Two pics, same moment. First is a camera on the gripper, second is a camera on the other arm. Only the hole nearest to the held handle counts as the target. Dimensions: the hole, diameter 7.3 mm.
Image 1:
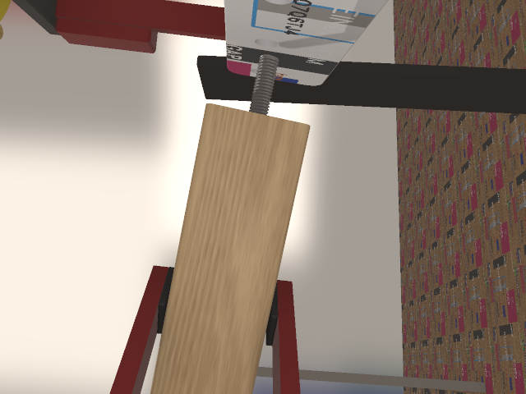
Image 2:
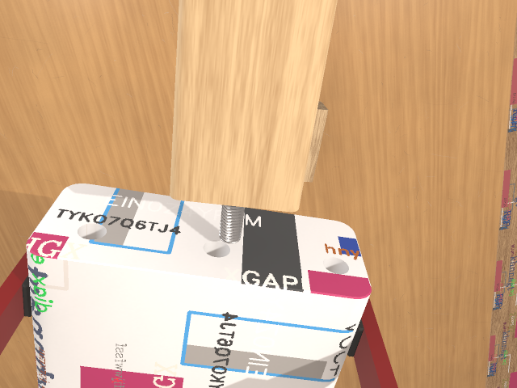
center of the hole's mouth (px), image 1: (266, 43)
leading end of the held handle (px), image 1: (269, 58)
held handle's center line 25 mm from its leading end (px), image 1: (253, 138)
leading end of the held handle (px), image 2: (229, 237)
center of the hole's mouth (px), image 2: (216, 248)
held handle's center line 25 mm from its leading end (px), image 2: (239, 156)
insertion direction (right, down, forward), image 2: [-0.17, 0.85, 0.50]
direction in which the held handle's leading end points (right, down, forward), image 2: [-0.12, 0.83, 0.55]
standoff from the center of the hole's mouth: 3.3 mm
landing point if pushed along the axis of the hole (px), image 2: (228, 246)
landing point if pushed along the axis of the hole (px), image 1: (271, 47)

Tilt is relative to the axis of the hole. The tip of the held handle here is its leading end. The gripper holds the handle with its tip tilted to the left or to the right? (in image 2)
The tip is tilted to the right.

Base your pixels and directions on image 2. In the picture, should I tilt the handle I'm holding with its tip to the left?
Yes

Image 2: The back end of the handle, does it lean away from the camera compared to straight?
No

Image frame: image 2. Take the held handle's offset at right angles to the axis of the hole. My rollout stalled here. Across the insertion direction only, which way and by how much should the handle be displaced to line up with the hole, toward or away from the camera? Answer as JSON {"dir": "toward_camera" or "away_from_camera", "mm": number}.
{"dir": "toward_camera", "mm": 1.6}

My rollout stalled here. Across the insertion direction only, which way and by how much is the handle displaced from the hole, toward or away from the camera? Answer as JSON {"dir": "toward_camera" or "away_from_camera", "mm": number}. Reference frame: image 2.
{"dir": "away_from_camera", "mm": 1.6}

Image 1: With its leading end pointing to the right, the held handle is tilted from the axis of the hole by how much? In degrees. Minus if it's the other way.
+3

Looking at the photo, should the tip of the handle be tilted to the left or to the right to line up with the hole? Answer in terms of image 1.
To the left.
